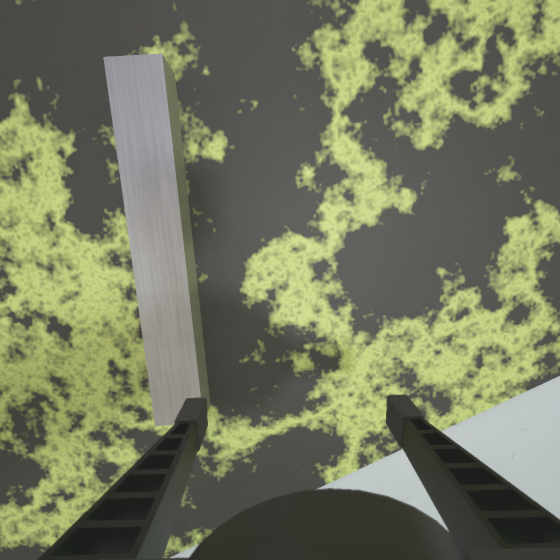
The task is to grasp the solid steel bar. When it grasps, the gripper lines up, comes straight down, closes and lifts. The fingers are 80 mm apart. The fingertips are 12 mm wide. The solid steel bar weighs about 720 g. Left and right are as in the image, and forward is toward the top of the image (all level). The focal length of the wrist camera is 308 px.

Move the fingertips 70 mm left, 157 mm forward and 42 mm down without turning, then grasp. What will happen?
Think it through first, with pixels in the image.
Open fingertips: (72, 73) and (234, 74)
Their height above the table: 6 mm
Way in: clear.
The fingers overlap it by 12 mm from their tips.
Width at the pads: 26 mm
Once gripped, the pads press on it head-on.
Weight: about 720 g
Center of mass: (164, 255), 91 mm horizontally from the middle of where it's gripped
That's more twist than the pads can resist.
Answer: It swings in the fingers, since they grip too far from its center of mass.

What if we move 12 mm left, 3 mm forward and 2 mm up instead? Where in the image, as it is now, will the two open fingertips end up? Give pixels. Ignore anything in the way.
(178, 407) and (360, 404)

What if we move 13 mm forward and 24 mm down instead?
(216, 362) and (370, 360)
